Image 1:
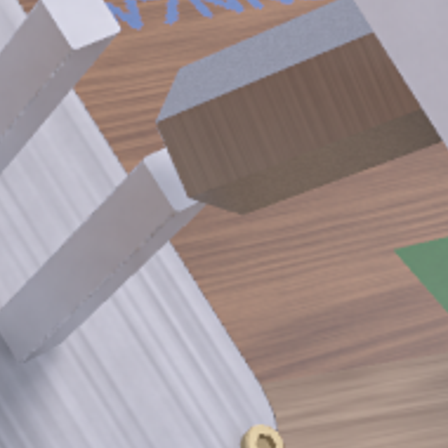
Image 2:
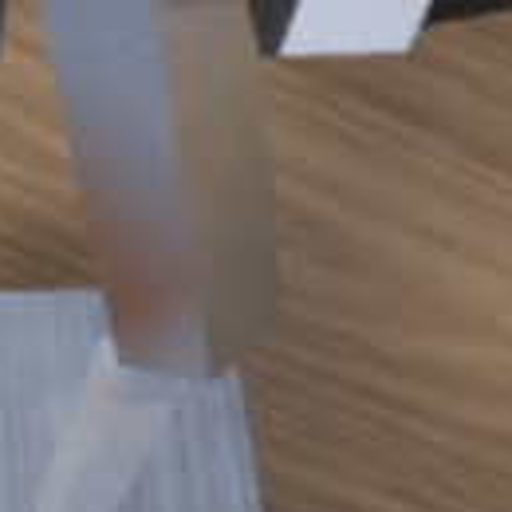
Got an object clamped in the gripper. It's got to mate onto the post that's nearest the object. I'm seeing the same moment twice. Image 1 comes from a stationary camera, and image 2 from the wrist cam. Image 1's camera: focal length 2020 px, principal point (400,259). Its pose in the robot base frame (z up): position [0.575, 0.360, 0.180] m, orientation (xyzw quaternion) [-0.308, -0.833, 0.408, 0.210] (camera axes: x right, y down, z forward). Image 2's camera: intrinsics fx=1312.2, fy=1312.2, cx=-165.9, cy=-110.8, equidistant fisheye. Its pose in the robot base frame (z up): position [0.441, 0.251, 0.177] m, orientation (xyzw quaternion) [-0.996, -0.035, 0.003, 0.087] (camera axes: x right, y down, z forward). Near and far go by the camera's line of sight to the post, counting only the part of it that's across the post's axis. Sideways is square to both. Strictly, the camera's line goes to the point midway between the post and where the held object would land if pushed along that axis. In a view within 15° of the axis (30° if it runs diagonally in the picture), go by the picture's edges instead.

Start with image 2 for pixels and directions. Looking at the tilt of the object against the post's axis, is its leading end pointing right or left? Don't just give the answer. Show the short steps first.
Leading end at (192,312)
20 mm back along its center line: (162,128)
If it were straight, that would be at (257,173)
The difference has a component of 105.9 px left
At about 14.61 px/mm, that's 105.9 / 14.61 = 7.2 mm
Its back end leans asin(7.2 / 20) = 21° that way, so its leading end points right
Answer: Right

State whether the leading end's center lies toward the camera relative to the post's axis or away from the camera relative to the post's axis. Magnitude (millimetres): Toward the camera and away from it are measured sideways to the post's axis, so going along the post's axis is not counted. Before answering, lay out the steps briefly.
Image 2: leading end at (192,312), post at (139,370)
Image 1: leading end at (208,143), post at (183,174)
Let g be the gap along the axis, d the offset away from image 2's camera, and s the offset to the right in image 2
s ≈ 2.0 mm
In image 2 it looks 5.8 mm out along the axis: 0.46 g + 0.89 d - 0.02 s = 5.8
In image 1 it looks 3.8 mm out along the axis: 0.6 g - 0.58 d - 0.55 s = 3.8
Solving: g = 9.7 mm, d = 1.6 mm
Answer: Away, 1.6 mm

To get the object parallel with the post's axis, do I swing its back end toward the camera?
Yes
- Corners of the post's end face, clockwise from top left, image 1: (141,158), (189,136), (223,189), (176,212)
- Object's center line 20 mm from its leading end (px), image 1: (374,76)
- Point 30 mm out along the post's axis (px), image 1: (328,28)
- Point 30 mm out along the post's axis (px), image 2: (224,176)
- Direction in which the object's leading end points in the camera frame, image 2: [0.28, 0.84, 0.47]
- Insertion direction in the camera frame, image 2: [0.00, 0.72, 0.70]
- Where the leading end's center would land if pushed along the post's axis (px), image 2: (167,364)
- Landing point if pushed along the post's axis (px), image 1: (166,186)
